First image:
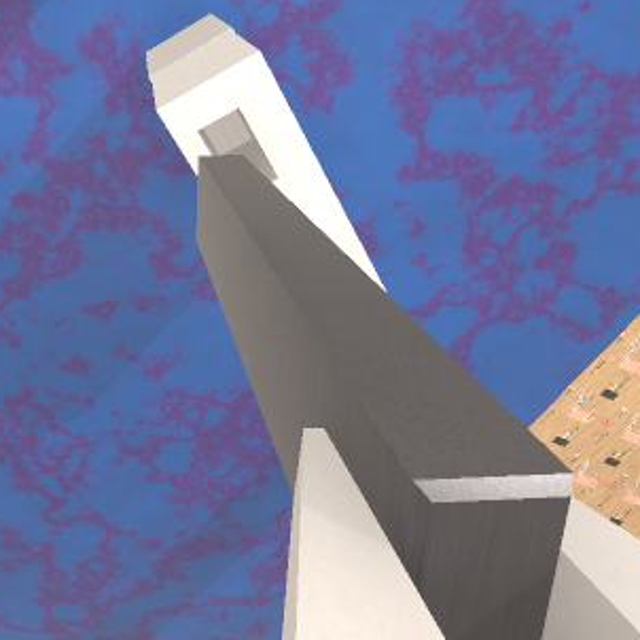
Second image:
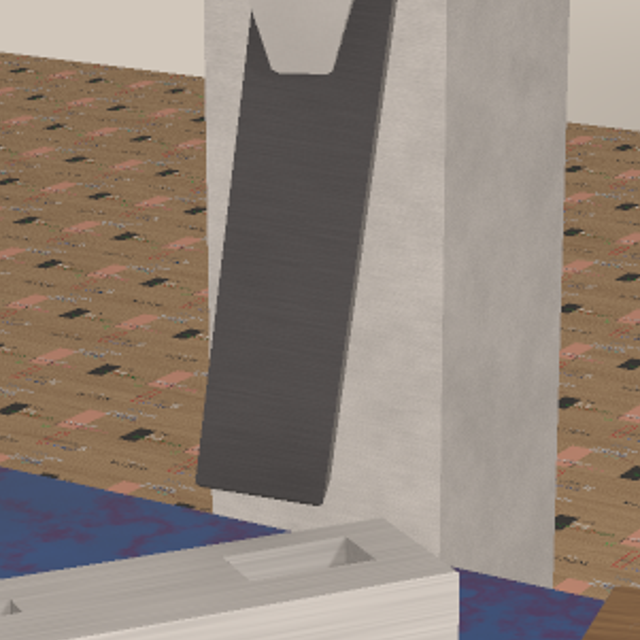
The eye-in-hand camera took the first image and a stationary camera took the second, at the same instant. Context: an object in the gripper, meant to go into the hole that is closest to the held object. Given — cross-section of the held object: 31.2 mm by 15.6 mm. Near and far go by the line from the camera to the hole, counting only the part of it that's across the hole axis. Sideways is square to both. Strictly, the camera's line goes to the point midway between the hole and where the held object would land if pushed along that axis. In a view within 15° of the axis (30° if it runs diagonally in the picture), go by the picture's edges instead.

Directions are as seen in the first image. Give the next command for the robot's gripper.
Swing the object's back end 5 deg left and 6 deg away from the camera, pivoting on its tip. Roll it 31 deg counterclockwise, as seen from its back end. Shift the object 1.3 cm right and 0.5 cm toward the camera. Then push it straight in.
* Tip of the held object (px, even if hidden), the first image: [218, 197]
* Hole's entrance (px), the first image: [238, 155]
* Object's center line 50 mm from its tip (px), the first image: [259, 263]
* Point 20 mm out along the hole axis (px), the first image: [250, 177]
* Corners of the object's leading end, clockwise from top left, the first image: [200, 158], [238, 157], [235, 235], [199, 236]
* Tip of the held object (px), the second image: [262, 486]
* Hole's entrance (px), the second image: [299, 558]
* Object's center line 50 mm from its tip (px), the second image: [287, 292]
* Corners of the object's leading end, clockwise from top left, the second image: [208, 466], [324, 485], [317, 506], [200, 486]
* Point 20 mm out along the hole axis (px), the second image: [298, 480]
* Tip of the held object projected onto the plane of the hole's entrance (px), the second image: [263, 542]
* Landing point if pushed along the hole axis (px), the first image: [212, 179]
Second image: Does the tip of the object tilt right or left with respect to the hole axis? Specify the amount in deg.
Left, 7 deg
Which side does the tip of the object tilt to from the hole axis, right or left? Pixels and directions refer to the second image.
Left
